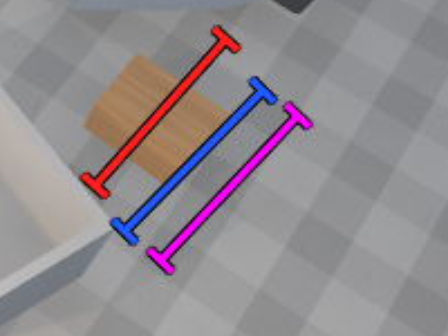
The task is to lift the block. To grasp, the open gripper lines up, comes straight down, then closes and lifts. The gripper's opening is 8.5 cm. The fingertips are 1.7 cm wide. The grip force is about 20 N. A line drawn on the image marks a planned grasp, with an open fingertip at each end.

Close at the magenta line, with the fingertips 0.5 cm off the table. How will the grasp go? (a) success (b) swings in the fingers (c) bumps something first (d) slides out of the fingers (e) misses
e
